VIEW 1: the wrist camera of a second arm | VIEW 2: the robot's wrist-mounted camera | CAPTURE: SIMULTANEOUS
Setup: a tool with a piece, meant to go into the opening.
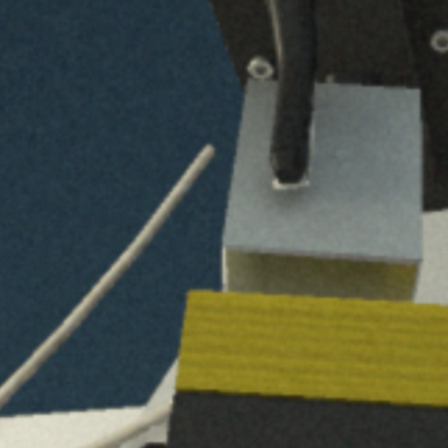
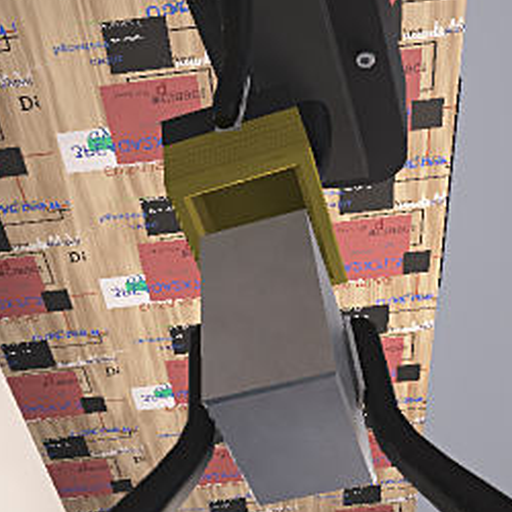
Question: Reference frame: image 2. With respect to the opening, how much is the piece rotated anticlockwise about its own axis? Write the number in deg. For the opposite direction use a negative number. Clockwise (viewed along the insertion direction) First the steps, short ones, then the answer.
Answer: Across its leading end, its midline runs from [226, 286] to [320, 262]
Matched to the opening, that would run from [225, 285] to [321, 263]
So it's rolled about 1° anticlockwise
Answer: 1
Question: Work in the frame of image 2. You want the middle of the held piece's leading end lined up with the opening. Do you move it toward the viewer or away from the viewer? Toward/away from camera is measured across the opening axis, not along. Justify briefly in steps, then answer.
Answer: Image 2: leading end at [272, 274], opening at [262, 239]
Image 1: leading end at [318, 298], opening at [325, 352]
Let g be the gap along the axis, d the offset away from image 2's camera, and s the offset to the right in image 2
s ≈ 0.6 mm
In image 2 it looks 6.4 mm out along the axis: 0.66 g + 0.75 d = 6.4
In image 1 it looks 7.3 mm out along the axis: 0.86 g - 0.05 d + 0.51 s = 7.3
Solving: g = 8.2 mm, d = 1.3 mm
Answer: toward
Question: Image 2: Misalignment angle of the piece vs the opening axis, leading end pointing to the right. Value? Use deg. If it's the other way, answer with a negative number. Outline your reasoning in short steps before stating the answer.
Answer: Leading end at [272, 274]
30 mm back along its center line: [291, 420]
If it were straight, that would be at [303, 418]
The difference has a component of 12.9 px to the left
At about 6.93 px/mm, that's 12.9 / 6.93 = 1.9 mm
Its rear end leans asin(1.9 / 30) = 4° that way, so its leading end points to the right
Answer: 4
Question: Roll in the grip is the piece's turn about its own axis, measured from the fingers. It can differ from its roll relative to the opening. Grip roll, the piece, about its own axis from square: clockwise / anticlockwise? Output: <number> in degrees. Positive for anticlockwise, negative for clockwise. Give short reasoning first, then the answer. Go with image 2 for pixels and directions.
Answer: Across its leading end, its midline runs from [226, 286] to [320, 262]
Square in the fingers, that would run from [223, 277] to [322, 272]
So it's rolled about 16° anticlockwise
Answer: 16
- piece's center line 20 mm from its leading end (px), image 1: [325, 191]
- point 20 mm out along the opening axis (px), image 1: [330, 232]
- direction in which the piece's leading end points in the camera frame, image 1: [-0.11, 0.73, -0.68]
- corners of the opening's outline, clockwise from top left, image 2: [190, 200], [295, 169], [327, 275], [232, 301]
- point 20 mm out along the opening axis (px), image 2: [278, 320]
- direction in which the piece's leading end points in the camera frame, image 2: [-0.01, -0.56, 0.83]
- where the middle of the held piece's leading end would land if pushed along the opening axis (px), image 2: [266, 244]
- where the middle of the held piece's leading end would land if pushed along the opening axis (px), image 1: [315, 350]
